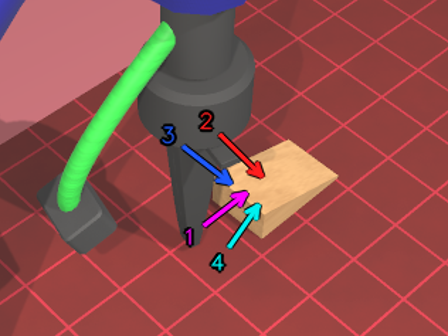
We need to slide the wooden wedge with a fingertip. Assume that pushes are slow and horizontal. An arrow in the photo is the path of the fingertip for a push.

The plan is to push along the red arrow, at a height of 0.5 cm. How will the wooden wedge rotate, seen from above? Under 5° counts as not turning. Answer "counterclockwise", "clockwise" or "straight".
clockwise
